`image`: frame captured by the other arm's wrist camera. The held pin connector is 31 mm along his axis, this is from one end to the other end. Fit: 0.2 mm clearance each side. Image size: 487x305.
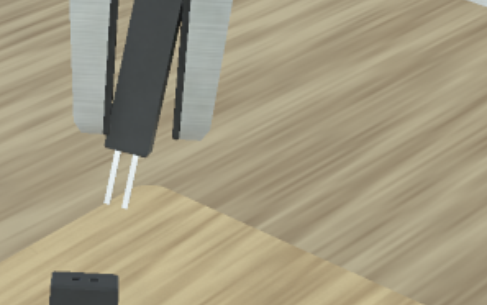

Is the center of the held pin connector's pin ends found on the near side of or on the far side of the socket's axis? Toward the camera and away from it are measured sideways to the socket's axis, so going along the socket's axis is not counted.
far side
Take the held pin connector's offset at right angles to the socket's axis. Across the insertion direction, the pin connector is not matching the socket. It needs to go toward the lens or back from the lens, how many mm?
Toward the lens, 6 mm.
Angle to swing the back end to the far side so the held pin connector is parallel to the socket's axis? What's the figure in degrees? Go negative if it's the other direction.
0
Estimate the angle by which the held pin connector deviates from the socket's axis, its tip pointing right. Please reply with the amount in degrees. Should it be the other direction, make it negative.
-8
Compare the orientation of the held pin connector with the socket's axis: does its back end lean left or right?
right
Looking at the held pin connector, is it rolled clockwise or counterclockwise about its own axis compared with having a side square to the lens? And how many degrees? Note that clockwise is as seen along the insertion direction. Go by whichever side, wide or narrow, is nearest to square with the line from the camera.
Hard to tell from this view: somewhere between 23° clockwise and 9° counterclockwise. I'd look again from closer, or from another side.
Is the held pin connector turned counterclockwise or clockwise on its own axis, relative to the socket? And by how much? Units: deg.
Can't tell exactly from this view: somewhere between 16° clockwise and 17° counterclockwise. A closer look or another angle would help.
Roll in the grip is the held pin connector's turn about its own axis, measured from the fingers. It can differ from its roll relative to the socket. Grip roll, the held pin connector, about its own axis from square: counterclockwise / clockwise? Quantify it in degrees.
Hard to tell from this view: probably between 21° clockwise and 11° counterclockwise. I'd look again from closer, or from another side.
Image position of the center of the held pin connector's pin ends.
[116, 205]
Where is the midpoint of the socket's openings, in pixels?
[85, 279]
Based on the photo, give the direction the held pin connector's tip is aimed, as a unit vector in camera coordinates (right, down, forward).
[-0.20, 0.89, 0.41]
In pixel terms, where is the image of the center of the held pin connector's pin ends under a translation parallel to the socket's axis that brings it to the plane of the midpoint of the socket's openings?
[112, 267]
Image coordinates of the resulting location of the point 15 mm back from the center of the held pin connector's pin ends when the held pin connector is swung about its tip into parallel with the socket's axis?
[123, 95]
